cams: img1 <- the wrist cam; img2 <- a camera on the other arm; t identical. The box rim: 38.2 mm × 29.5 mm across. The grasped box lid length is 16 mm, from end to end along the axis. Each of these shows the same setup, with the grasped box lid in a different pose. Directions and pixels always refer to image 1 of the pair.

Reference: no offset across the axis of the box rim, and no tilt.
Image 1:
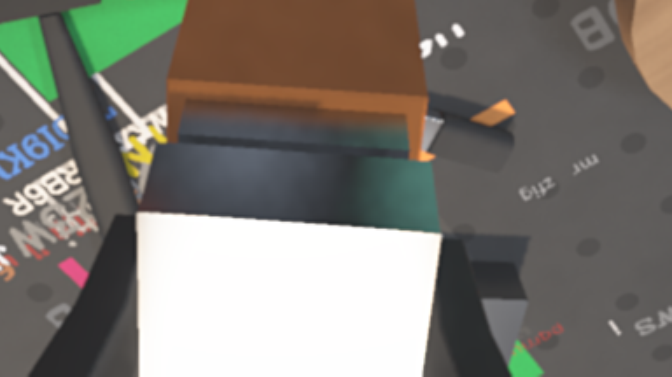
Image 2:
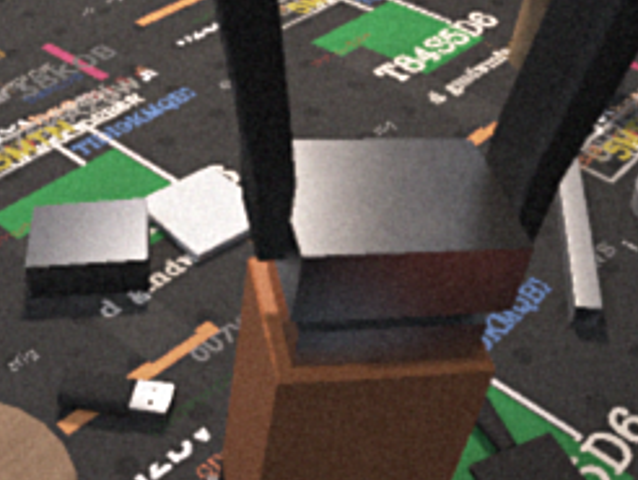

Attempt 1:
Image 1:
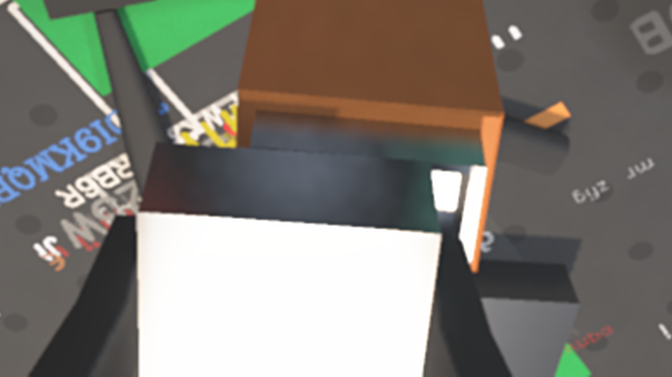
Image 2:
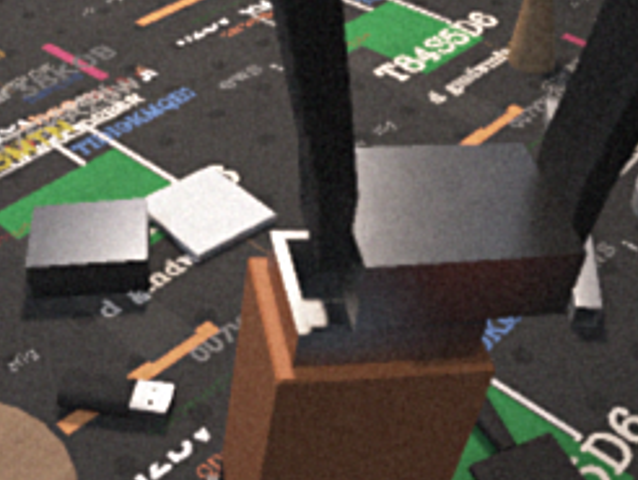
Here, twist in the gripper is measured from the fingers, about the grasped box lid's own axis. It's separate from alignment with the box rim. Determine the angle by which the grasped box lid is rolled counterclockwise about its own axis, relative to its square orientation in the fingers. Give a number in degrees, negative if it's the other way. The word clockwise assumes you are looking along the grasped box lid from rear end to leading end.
0
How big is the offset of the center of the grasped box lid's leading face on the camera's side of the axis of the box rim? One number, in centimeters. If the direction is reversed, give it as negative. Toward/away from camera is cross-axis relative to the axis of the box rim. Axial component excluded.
0.05

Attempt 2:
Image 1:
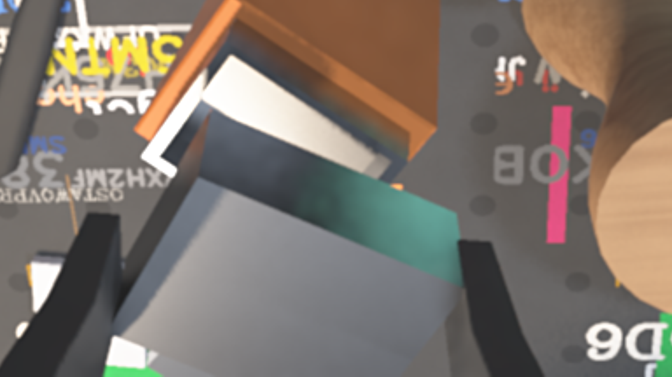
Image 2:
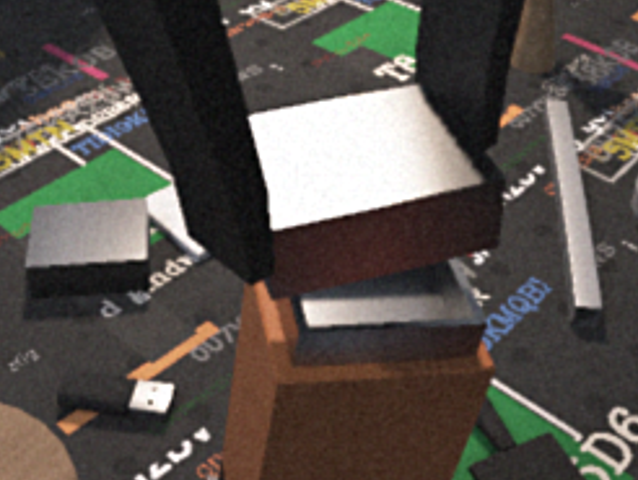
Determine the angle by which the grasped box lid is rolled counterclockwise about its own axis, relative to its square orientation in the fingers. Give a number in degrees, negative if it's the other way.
-23
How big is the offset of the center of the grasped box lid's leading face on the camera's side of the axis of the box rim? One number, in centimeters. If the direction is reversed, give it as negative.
-0.32

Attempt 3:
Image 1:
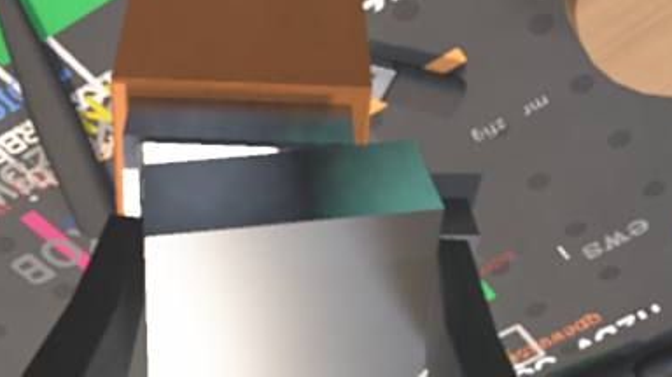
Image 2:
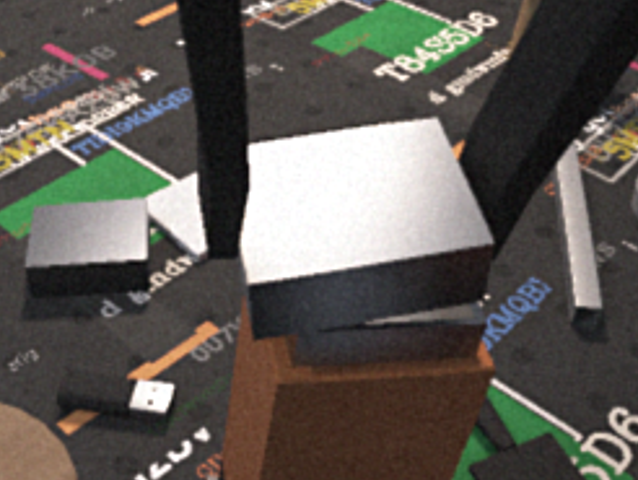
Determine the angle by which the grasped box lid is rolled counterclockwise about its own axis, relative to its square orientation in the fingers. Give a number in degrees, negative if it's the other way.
1
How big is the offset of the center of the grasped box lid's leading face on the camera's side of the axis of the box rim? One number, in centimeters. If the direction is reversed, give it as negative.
0.05

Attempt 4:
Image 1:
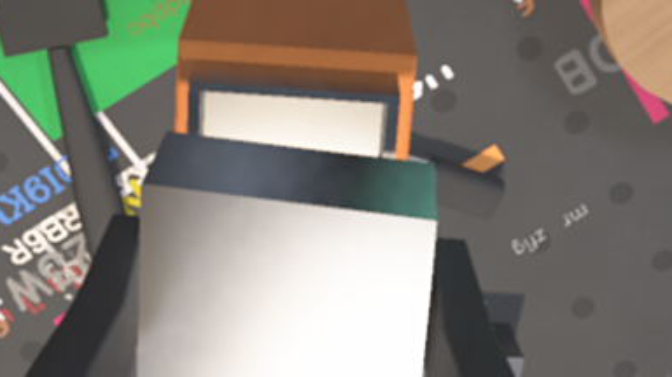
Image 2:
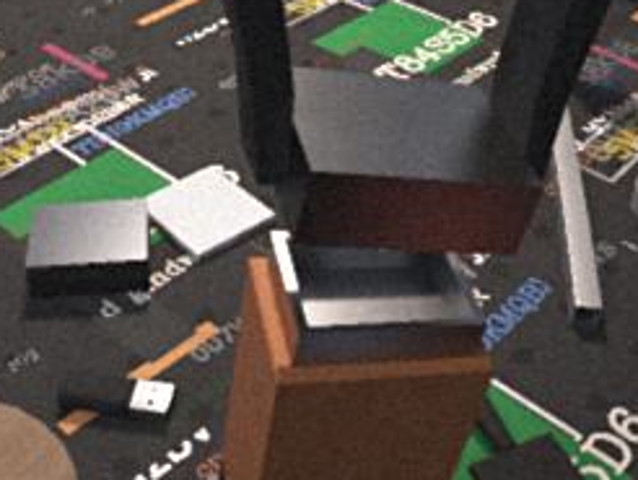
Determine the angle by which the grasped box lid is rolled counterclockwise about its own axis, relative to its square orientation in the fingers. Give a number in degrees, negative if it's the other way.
0
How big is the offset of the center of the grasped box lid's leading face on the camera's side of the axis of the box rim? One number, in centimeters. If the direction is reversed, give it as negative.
-0.31
